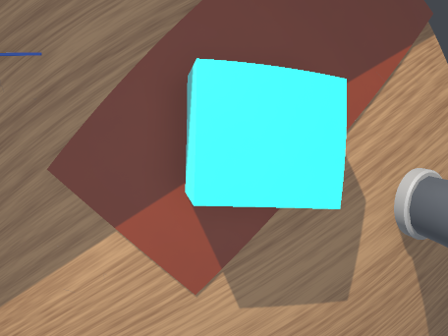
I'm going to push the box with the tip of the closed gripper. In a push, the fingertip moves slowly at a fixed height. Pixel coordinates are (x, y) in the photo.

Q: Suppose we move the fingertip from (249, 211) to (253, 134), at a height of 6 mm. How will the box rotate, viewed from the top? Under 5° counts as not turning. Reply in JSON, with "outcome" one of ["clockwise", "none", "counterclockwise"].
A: {"outcome": "none"}
